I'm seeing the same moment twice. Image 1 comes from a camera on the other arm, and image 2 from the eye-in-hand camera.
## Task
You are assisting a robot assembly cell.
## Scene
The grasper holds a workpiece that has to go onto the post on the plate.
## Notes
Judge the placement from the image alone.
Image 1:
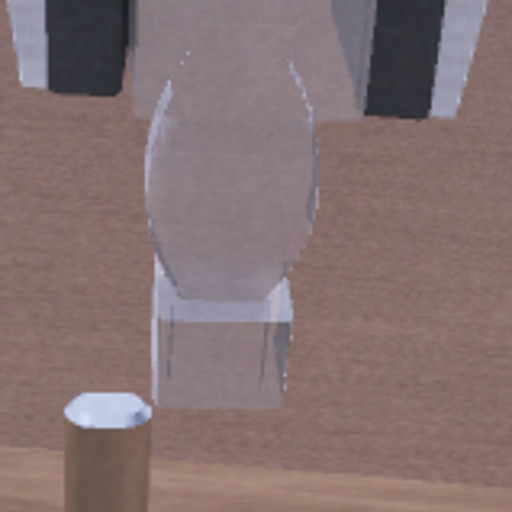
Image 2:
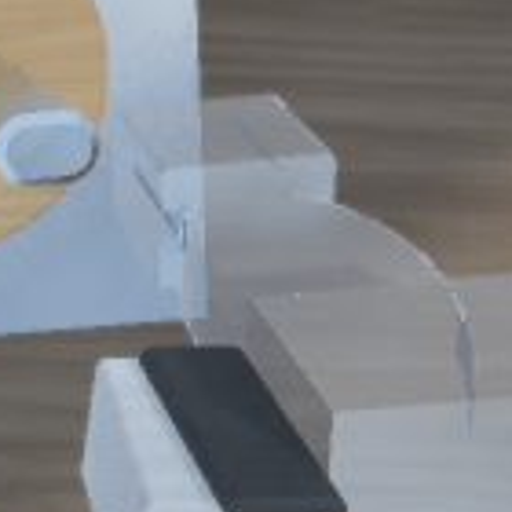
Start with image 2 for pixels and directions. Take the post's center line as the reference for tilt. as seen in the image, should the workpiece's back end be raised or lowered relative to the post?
it should be raised.

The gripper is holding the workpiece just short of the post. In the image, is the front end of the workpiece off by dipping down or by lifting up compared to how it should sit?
up

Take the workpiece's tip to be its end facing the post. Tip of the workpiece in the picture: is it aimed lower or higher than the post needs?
higher

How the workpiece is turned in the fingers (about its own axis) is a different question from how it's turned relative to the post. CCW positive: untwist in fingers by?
-6.3°

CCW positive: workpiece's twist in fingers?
+6.3°

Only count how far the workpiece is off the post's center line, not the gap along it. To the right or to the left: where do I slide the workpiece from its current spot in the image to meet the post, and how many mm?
To the left, 14.1 mm

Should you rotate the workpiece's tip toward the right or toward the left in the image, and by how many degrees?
Toward the right, 1.9°

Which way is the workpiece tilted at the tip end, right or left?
Left
